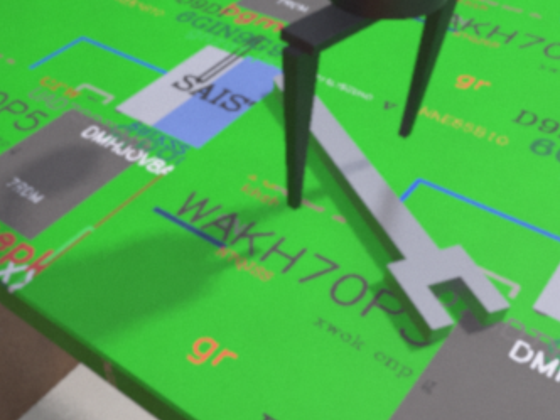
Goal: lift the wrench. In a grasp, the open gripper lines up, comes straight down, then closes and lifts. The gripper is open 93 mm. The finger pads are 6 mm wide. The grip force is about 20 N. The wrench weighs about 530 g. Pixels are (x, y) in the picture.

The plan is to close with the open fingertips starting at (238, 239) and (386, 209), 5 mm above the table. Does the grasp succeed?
No
